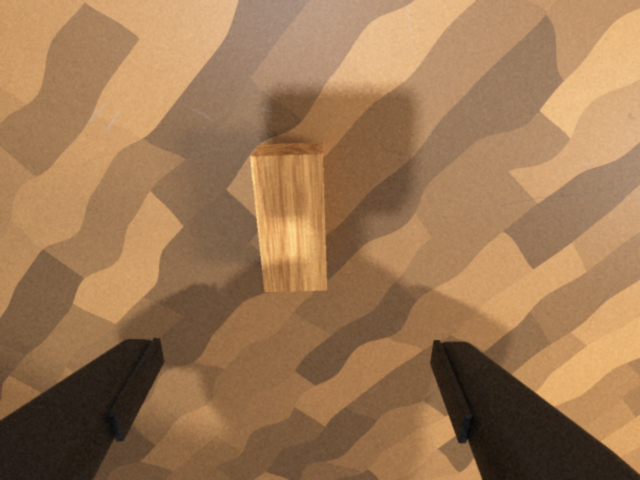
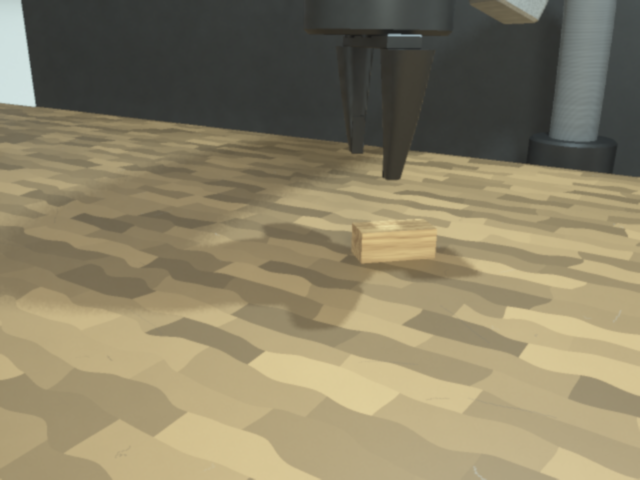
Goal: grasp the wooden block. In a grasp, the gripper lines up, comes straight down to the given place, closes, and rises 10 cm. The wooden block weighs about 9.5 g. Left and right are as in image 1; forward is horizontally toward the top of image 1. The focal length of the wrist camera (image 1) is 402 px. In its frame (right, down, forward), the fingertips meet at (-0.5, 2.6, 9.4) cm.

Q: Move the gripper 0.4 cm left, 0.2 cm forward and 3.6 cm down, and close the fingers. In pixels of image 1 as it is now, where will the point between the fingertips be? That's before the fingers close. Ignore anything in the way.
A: (289, 268)

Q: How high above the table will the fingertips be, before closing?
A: 1.8 cm

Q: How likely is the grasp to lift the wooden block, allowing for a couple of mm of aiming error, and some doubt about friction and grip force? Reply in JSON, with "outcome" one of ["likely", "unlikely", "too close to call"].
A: {"outcome": "too close to call"}

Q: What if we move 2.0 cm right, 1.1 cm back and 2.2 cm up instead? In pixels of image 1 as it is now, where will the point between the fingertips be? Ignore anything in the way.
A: (393, 472)
